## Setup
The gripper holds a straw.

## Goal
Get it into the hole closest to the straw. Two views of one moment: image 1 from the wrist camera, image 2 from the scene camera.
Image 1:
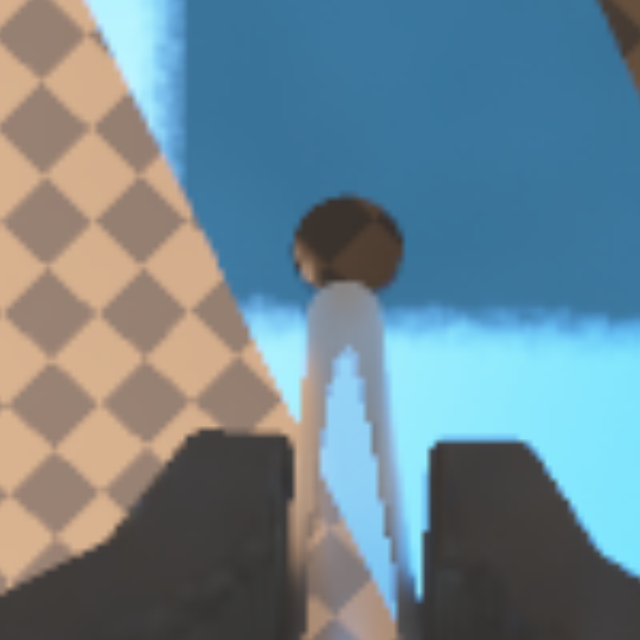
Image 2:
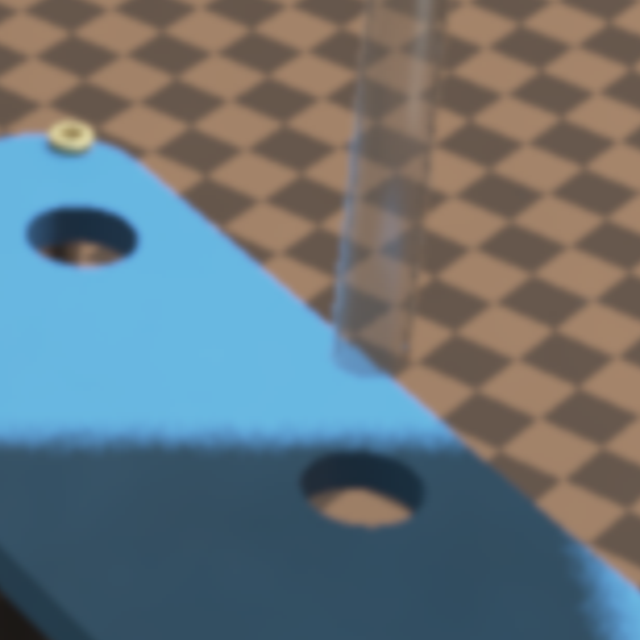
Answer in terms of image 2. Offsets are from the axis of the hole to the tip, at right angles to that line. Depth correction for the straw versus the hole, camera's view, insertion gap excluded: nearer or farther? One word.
nearer

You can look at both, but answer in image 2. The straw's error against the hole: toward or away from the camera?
Away

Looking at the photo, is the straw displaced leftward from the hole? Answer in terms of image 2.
Yes

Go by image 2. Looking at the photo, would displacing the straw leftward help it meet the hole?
No
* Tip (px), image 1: (344, 317)
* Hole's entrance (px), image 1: (348, 251)
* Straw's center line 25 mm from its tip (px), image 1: (345, 371)
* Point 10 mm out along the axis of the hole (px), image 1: (346, 263)
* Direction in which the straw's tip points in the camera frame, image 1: [-0.11, -0.15, 0.98]
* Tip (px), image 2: (370, 357)
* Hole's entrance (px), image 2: (362, 487)
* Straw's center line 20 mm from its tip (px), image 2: (386, 205)
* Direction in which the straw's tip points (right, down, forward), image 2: [0.00, 0.78, 0.63]
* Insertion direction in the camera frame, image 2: [-0.02, 0.76, 0.65]
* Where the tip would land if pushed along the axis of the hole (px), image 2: (355, 457)
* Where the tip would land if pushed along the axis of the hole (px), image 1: (346, 295)
